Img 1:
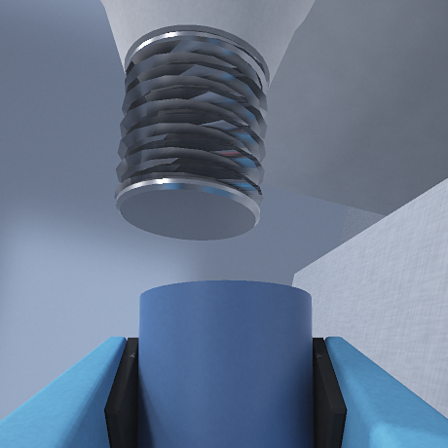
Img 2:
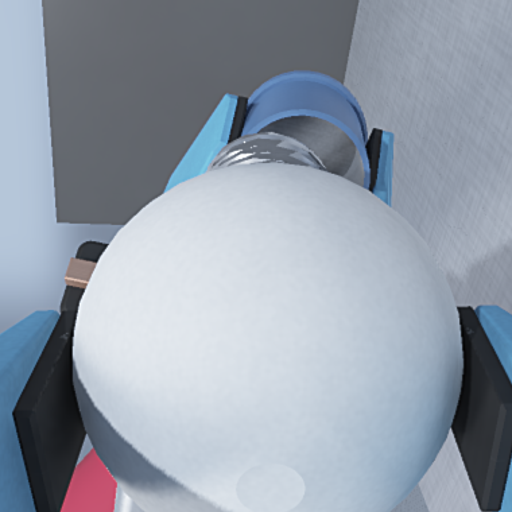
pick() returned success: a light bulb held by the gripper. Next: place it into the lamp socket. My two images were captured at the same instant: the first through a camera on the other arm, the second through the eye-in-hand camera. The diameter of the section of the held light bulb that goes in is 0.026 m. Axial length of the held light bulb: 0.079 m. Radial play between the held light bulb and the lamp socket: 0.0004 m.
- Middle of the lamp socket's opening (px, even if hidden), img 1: (225, 300)
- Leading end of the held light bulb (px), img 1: (188, 218)
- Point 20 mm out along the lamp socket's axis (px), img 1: (225, 187)
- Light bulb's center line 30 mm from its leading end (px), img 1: (198, 57)
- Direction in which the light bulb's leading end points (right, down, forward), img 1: [-0.06, 0.99, -0.10]
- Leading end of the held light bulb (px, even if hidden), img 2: (267, 196)
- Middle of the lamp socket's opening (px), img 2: (300, 178)
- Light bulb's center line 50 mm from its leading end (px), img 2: (268, 333)
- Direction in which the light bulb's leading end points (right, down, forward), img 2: [-0.03, -0.50, 0.86]
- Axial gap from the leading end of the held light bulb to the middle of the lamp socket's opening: 14.5 mm
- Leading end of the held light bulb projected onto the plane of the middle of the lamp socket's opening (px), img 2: (270, 171)
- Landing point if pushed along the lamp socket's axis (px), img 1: (187, 300)
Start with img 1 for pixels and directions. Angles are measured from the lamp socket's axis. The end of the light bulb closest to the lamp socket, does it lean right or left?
It leans left.
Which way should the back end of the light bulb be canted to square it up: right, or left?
It should be canted left.
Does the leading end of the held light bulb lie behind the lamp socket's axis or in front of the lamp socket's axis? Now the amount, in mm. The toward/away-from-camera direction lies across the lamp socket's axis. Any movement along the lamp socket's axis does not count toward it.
Behind, 0.3 mm
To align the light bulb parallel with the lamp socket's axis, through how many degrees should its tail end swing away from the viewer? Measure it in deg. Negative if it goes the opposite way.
-1
